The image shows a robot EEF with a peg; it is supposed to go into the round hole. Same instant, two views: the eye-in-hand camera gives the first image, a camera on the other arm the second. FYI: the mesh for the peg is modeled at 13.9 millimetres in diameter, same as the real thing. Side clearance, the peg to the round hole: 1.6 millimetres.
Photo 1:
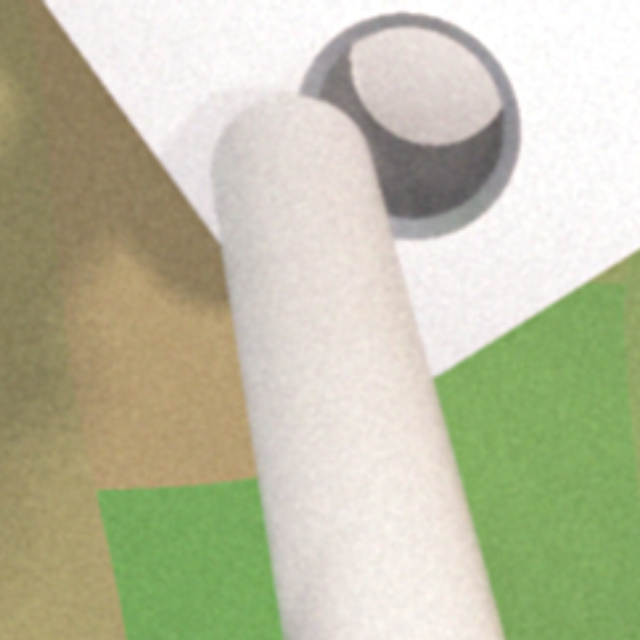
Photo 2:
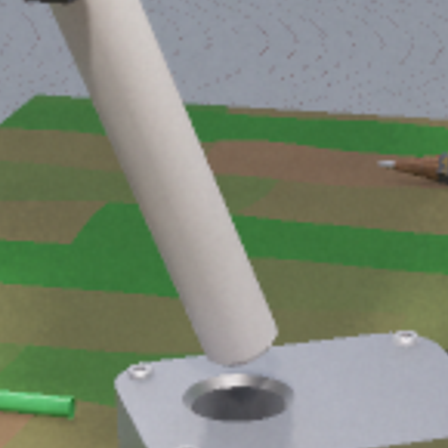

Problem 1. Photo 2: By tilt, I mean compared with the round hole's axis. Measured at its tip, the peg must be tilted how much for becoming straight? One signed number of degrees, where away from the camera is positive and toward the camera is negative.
-6°

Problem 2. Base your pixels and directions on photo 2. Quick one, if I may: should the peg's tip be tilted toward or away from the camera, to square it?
Toward

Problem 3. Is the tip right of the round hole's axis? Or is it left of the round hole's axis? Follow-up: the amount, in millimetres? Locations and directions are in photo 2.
Right, 1 mm

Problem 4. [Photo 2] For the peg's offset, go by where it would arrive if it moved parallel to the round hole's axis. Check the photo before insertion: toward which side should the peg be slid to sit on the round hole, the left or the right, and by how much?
The left, 1 mm

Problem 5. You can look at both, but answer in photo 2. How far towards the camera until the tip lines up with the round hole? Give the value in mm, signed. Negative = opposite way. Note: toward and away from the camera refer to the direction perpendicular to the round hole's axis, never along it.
10

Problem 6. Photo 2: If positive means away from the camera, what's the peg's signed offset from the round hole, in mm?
+10 mm

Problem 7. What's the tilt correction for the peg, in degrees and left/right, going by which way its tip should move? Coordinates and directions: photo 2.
20° left

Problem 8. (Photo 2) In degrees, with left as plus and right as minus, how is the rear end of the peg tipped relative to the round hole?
+20°
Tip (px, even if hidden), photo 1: [289, 159]
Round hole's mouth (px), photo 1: [408, 128]
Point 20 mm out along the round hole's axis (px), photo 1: [392, 175]
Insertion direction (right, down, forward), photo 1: [-0.04, -0.42, 0.91]
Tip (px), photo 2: [245, 350]
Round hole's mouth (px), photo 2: [238, 397]
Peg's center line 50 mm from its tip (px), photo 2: [139, 107]
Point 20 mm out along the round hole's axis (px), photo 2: [236, 292]
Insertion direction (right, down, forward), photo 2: [0.00, 0.88, 0.47]
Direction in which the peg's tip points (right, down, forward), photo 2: [0.33, 0.77, 0.54]
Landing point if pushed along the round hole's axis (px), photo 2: [245, 374]
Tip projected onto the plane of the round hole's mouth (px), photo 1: [295, 149]
